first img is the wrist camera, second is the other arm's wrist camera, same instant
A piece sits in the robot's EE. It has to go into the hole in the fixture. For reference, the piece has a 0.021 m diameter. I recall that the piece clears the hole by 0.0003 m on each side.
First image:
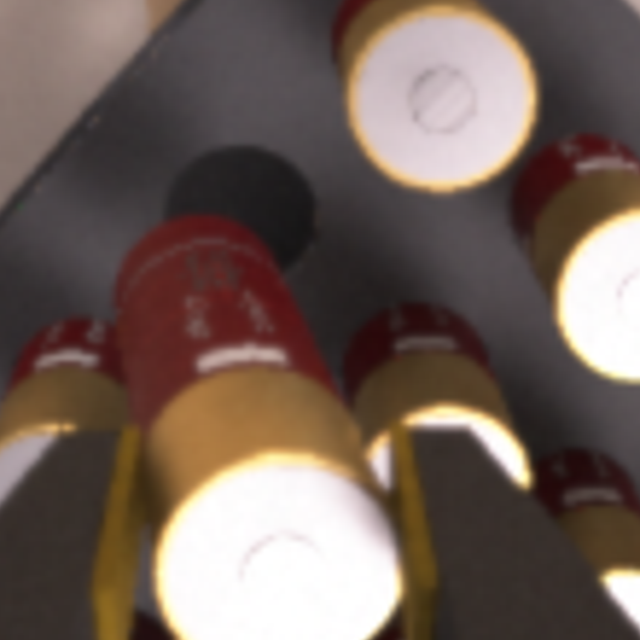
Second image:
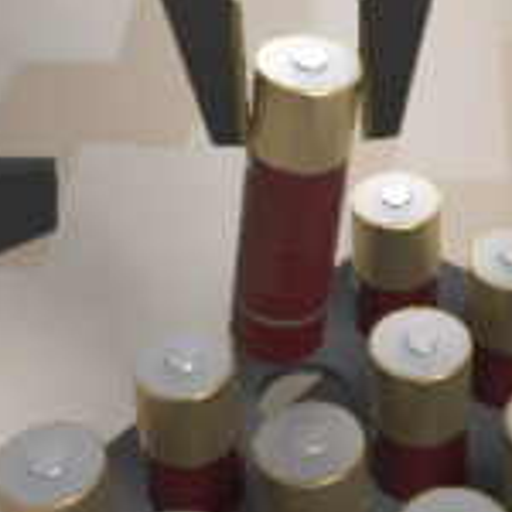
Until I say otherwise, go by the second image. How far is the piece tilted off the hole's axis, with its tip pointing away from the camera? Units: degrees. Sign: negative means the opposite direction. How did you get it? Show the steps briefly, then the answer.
If it were straight, the piece would be seen about 47° from end-on
It's seen about 48° from end-on
Its tail end leans 48 - 47 = 1° away from the camera, so its tip points toward the camera
=> -1
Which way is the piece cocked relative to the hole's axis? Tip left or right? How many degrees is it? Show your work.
Tip at (276, 332)
50 mm back along its center line: (299, 146)
If it were straight, that would be at (263, 147)
The difference has a component of 35.3 px right
At about 4.99 px/mm, that's 35.3 / 4.99 = 7.1 mm
Its tail end leans asin(7.1 / 50) = 8° that way, so its tip points left
=> Left, 8 deg
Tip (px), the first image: (197, 294)
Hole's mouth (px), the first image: (241, 220)
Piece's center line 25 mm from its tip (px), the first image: (220, 368)
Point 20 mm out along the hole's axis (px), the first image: (238, 265)
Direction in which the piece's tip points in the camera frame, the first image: [-0.12, -0.46, 0.88]
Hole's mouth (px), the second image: (304, 395)
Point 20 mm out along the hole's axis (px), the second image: (300, 330)
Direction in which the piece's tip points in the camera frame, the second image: [-0.14, 0.85, 0.51]
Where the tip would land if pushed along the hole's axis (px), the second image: (281, 405)
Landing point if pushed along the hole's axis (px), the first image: (204, 240)
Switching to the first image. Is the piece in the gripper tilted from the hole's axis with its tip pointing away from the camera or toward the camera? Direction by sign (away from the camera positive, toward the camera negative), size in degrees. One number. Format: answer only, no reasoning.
1
